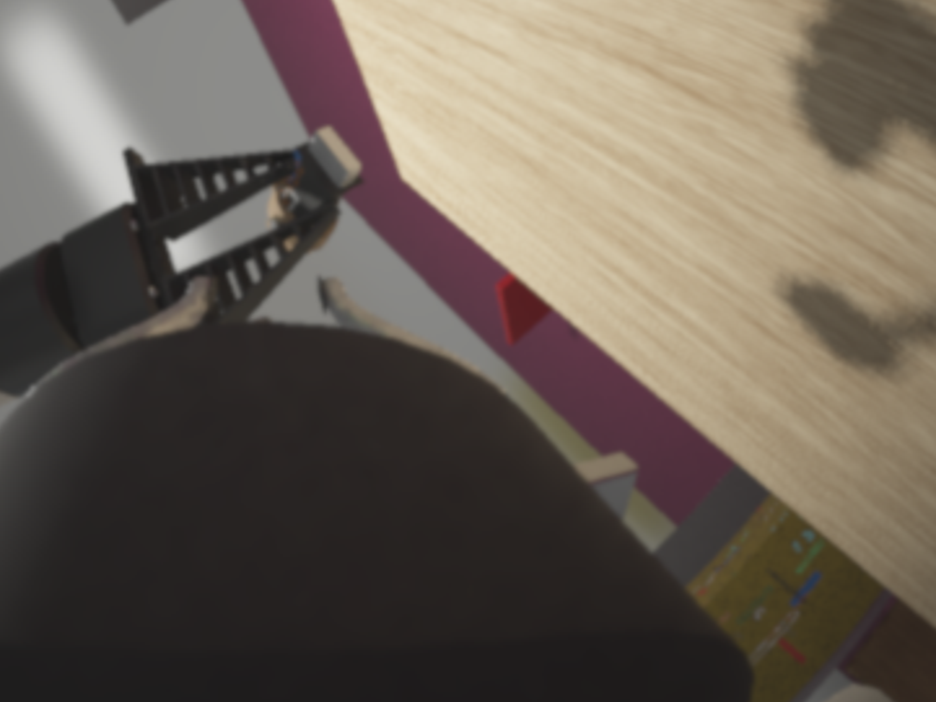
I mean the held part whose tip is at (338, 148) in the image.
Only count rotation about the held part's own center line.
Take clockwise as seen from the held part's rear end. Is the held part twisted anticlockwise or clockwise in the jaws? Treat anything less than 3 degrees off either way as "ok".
Clockwise

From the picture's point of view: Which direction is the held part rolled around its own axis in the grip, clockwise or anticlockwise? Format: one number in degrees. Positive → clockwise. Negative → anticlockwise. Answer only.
-13
